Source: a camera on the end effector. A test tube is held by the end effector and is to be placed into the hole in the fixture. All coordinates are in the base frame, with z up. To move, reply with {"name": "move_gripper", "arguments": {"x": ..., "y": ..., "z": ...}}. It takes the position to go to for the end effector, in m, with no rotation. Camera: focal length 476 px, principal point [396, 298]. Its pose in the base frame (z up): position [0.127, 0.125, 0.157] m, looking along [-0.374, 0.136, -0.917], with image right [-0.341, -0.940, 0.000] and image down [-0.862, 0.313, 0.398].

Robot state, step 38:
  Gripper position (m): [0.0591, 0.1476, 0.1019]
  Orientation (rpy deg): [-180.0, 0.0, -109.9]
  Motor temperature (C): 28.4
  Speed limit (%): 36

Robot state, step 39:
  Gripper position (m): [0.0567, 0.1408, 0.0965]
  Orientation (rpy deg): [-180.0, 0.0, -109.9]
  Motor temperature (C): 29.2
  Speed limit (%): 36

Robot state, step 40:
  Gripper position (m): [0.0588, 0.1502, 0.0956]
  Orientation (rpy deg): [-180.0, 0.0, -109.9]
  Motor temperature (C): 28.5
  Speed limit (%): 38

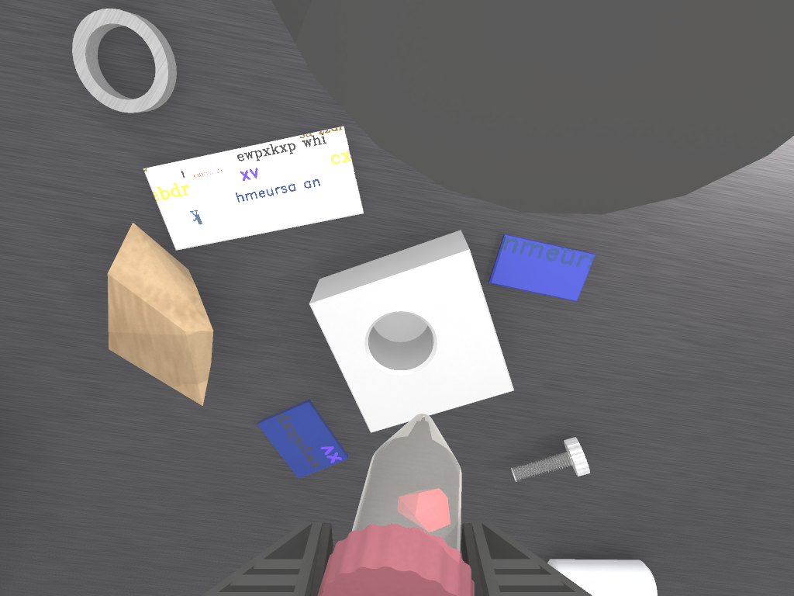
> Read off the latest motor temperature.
28.5 C
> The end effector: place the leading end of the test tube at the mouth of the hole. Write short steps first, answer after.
Now at [0.0588, 0.1502, 0.0956]
Move by [-0.0015, 0.0057, -0.0437]
x: 0.0588 - 0.0015 = 0.0573
y: 0.1502 + 0.0057 = 0.1559
z: 0.0956 - 0.0437 = 0.0519
So: {"name": "move_gripper", "arguments": {"x": 0.0573, "y": 0.1559, "z": 0.0519}}
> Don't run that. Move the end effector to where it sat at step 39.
{"name": "move_gripper", "arguments": {"x": 0.0567, "y": 0.1408, "z": 0.0965}}
